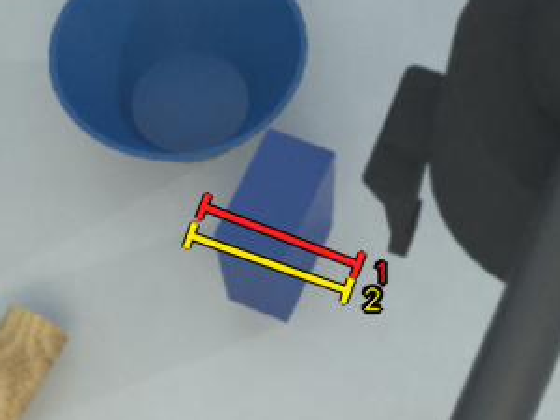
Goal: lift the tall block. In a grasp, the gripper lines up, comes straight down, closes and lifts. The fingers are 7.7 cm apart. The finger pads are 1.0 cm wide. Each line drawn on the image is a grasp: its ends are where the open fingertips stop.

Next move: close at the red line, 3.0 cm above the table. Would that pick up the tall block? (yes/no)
yes
